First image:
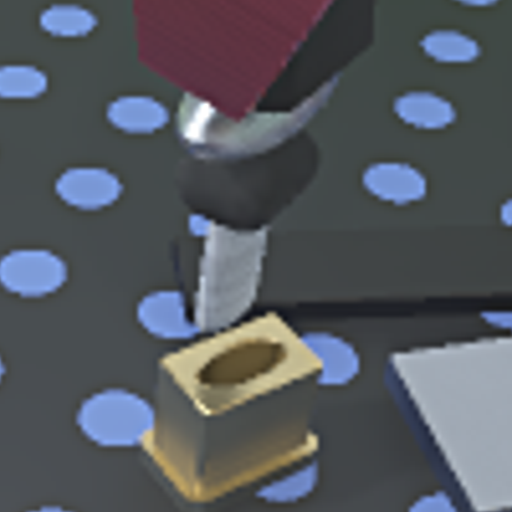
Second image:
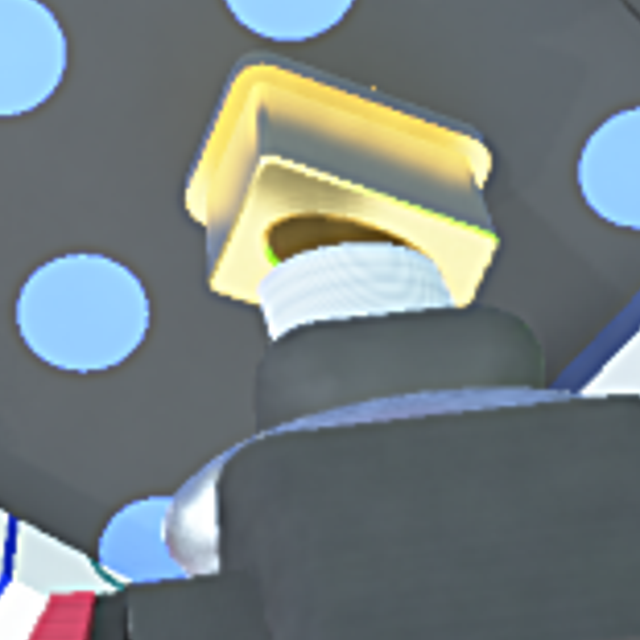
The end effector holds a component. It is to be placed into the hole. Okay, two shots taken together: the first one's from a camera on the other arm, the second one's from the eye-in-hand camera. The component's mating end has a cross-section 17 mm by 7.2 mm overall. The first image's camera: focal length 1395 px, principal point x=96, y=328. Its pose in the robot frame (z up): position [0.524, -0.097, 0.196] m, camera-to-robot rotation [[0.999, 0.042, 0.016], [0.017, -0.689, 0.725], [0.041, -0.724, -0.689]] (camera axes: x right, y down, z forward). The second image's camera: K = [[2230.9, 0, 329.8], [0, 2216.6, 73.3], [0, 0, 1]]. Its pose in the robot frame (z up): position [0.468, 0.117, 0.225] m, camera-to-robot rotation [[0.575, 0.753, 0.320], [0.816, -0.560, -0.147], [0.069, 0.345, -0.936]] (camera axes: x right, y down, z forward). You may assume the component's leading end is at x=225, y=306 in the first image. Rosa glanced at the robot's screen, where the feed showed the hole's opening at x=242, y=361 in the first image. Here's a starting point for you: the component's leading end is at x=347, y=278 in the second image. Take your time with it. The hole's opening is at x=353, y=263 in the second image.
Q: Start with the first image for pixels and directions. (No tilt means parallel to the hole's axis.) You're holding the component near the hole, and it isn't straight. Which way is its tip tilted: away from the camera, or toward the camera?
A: toward

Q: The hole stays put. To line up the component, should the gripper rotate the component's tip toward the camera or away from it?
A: Rotate the tip 4.8° away from the camera.

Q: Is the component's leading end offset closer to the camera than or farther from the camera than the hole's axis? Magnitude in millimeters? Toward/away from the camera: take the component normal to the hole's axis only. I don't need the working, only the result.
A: farther, 0.5 mm

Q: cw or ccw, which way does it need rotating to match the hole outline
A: cw

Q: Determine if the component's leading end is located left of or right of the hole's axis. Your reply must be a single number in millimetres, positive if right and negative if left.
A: -4.3

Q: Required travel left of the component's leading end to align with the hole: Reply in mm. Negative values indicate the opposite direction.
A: -4.3

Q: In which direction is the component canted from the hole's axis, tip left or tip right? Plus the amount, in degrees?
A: left, 1.1°
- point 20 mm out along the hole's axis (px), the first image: x=256, y=275
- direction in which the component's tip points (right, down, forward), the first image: [-0.07, 0.77, 0.63]
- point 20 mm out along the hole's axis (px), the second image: x=371, y=357
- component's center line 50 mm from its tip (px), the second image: x=458, y=560
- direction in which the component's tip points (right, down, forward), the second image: [-0.15, -0.32, 0.93]
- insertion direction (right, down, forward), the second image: [-0.07, -0.35, 0.94]
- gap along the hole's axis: 11.7 mm
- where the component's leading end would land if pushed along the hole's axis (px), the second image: x=338, y=226
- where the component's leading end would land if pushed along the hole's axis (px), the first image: x=218, y=355

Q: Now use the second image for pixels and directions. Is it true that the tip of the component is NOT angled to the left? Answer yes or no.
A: no

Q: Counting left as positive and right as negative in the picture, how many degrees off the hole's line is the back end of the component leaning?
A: -4.9°
